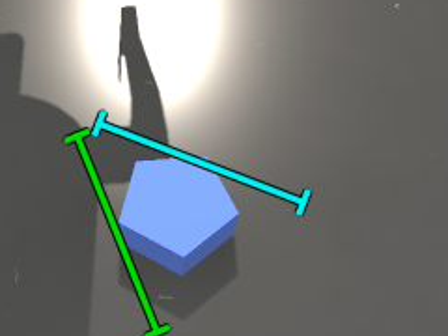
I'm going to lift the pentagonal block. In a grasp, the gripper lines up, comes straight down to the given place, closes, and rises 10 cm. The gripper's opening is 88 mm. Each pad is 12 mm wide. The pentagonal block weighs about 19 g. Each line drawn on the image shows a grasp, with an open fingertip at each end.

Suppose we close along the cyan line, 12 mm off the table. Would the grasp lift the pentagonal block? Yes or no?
No
